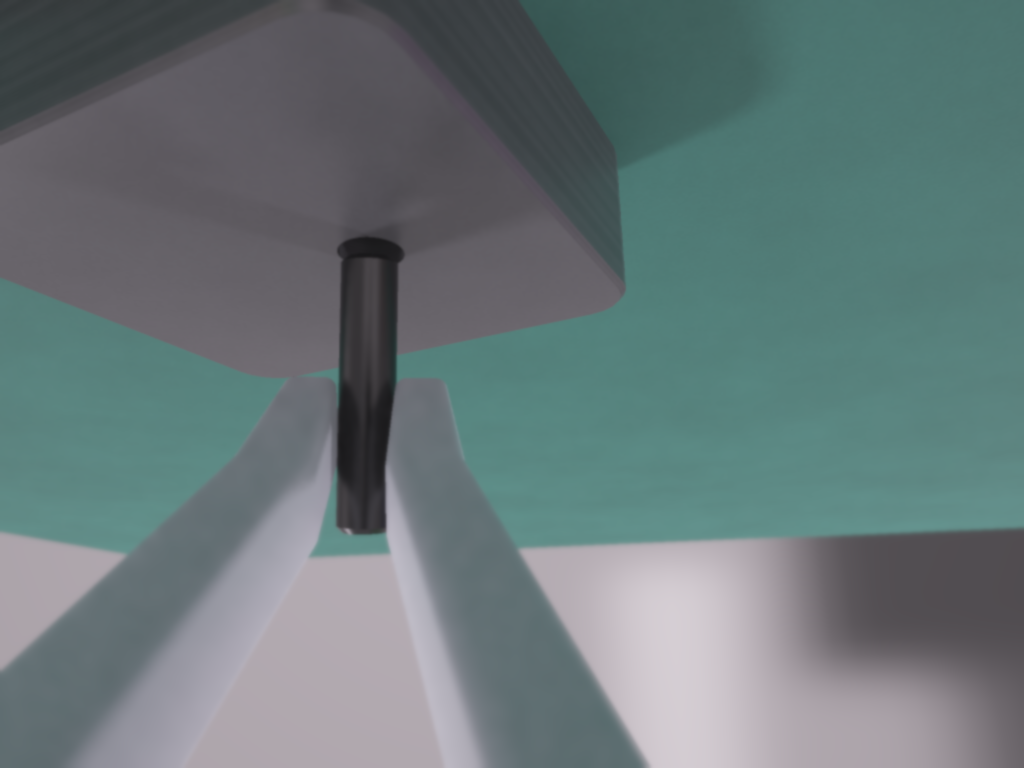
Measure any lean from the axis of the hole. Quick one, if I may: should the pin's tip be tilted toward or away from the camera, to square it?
Away

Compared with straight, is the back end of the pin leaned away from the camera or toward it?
Away from the camera

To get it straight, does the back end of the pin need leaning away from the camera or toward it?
Toward the camera
